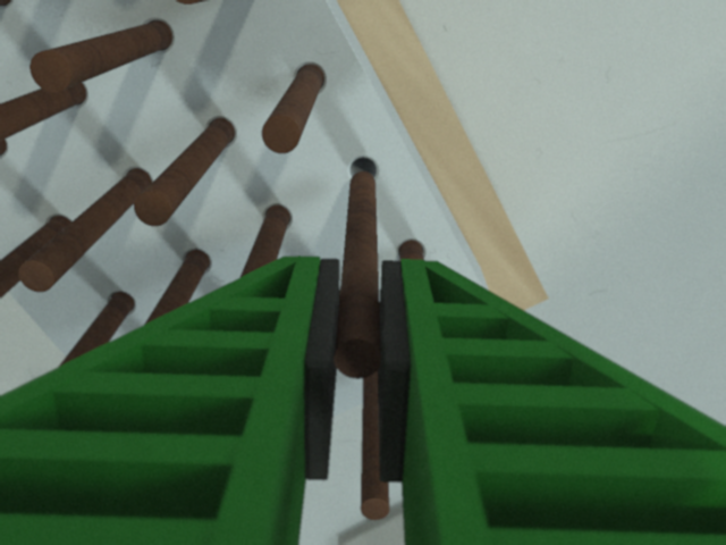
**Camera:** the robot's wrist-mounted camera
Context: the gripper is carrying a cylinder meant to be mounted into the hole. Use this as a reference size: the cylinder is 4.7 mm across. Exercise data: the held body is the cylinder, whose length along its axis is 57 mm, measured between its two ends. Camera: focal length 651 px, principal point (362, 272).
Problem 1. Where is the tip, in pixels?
(362, 184)

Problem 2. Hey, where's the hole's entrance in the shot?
(363, 170)

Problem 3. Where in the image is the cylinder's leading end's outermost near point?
(363, 171)

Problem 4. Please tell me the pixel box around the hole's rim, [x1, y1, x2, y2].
[349, 157, 376, 183]

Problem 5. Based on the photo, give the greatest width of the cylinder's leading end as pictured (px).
26

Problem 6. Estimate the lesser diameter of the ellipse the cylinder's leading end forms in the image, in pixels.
25

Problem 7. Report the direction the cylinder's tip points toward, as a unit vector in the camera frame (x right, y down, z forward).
[0.01, -0.43, 0.90]

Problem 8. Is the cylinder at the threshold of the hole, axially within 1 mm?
No

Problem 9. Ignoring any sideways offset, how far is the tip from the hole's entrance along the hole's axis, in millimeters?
7.9 mm

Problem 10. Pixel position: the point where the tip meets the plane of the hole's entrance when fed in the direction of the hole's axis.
(363, 171)
